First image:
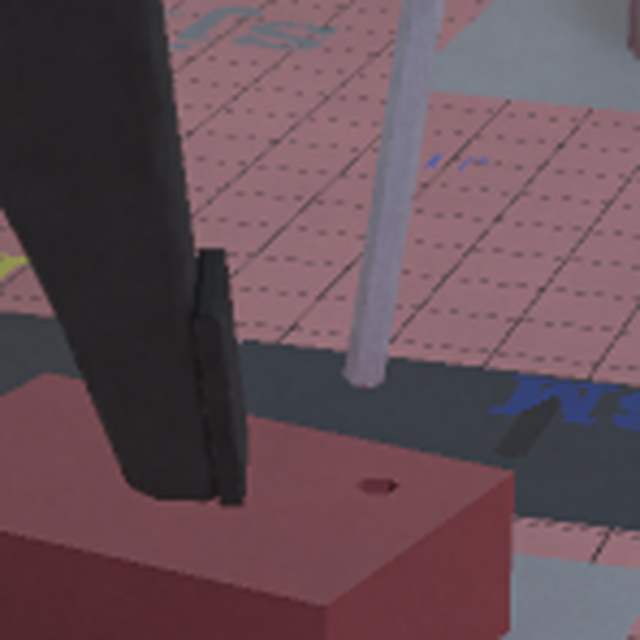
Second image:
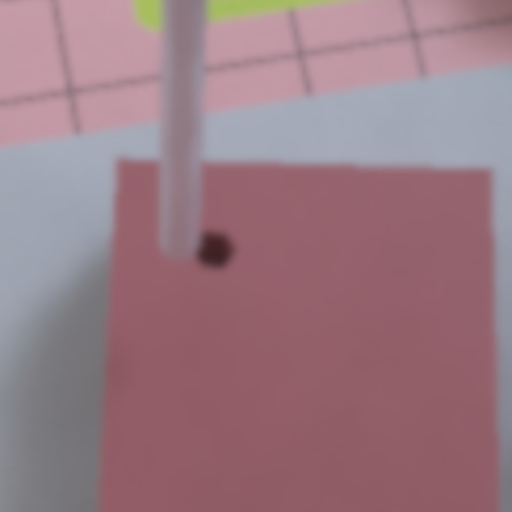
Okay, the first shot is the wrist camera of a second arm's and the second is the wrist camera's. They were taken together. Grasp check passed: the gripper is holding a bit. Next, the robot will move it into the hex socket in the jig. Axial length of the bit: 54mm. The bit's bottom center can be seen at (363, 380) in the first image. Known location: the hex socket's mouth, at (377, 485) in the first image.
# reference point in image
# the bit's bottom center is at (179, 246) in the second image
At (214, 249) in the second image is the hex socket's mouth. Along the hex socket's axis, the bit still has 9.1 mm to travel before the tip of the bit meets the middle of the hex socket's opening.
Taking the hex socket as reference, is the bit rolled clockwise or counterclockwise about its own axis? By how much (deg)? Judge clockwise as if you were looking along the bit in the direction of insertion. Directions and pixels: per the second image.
Hard to tell from this view: somewhere between 20° clockwise and 8° counterclockwise. A closer look or another angle would help.
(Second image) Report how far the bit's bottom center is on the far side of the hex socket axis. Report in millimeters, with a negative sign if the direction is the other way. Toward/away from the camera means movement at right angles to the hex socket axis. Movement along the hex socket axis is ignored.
-3
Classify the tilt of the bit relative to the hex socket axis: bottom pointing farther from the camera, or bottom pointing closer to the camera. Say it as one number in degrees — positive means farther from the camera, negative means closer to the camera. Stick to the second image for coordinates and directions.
-9
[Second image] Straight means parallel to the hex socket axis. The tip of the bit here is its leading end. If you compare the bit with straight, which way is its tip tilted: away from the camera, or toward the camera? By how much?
Toward the camera, 9 degrees
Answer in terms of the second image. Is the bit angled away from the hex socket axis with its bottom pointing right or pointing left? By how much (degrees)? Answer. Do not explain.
left, 1°
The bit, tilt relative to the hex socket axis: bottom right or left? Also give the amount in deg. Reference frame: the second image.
left, 1°
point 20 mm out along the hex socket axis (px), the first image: (380, 288)
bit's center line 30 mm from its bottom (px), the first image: (409, 88)
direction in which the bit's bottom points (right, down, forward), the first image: [-0.17, 0.85, 0.50]
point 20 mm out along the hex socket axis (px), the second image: (215, 166)
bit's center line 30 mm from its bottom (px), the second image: (182, 62)
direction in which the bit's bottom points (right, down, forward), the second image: [-0.03, 0.56, 0.82]
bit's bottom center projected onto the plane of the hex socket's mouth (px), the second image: (180, 281)
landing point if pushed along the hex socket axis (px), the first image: (361, 468)
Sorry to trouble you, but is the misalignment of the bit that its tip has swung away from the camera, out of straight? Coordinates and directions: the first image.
Yes
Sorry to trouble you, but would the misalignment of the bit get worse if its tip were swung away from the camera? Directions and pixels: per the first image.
Yes
